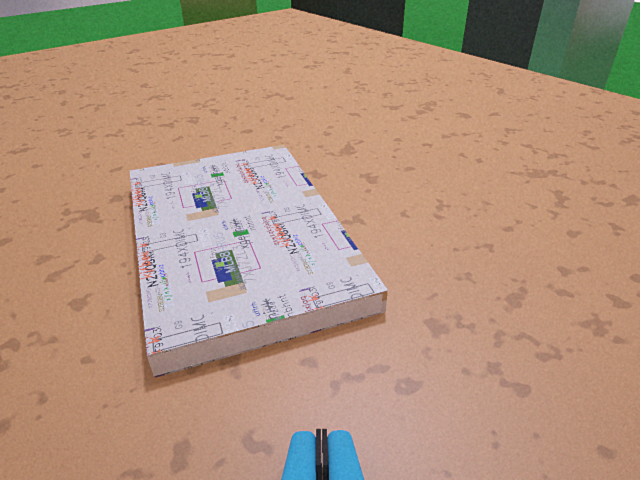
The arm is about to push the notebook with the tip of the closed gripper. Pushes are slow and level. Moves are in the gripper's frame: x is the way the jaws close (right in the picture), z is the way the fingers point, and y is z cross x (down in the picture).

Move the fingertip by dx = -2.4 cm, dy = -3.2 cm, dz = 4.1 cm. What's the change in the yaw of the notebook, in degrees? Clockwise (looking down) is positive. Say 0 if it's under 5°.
0

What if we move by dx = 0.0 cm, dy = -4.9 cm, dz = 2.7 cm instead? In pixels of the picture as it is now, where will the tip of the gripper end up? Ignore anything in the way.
(317, 269)

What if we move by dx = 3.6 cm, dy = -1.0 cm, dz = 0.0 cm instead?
(450, 408)

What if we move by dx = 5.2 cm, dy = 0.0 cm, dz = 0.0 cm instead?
(507, 442)

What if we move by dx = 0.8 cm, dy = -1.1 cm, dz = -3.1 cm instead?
(356, 451)

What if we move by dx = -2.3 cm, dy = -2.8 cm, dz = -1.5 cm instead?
(226, 357)
